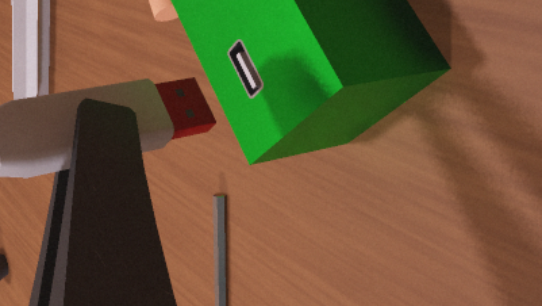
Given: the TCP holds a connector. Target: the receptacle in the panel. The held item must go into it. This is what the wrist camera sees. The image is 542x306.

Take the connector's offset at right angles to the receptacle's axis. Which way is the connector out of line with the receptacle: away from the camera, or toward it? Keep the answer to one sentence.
It is out of line toward the camera.
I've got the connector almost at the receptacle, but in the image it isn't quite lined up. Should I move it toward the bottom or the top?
top
